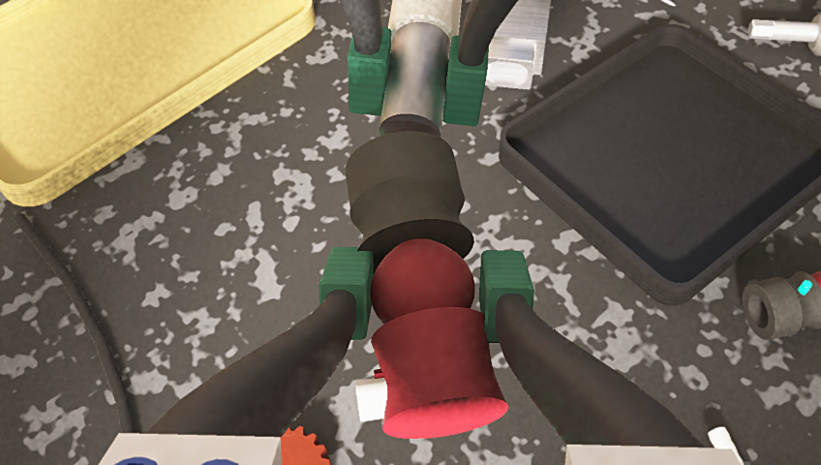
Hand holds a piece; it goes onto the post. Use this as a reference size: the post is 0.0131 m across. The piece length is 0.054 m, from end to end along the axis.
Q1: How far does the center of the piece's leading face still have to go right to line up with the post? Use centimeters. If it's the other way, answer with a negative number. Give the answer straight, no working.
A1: 0.12
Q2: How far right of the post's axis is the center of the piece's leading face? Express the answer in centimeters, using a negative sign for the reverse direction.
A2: -0.12
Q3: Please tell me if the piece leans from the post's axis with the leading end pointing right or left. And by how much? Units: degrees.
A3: 15° left
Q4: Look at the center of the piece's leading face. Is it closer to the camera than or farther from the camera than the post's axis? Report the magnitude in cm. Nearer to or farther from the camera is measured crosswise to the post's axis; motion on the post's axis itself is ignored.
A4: 0.13 cm farther
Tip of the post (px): (409, 134)
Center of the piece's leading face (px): (399, 164)
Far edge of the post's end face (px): (407, 152)
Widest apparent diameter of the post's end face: 62 px
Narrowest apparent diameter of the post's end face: 39 px
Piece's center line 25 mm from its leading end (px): (419, 271)
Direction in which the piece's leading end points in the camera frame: [-0.16, -0.85, 0.50]
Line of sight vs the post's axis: 52°
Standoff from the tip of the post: 0.72 cm
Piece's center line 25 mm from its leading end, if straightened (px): (385, 271)
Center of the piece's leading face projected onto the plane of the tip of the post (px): (403, 137)
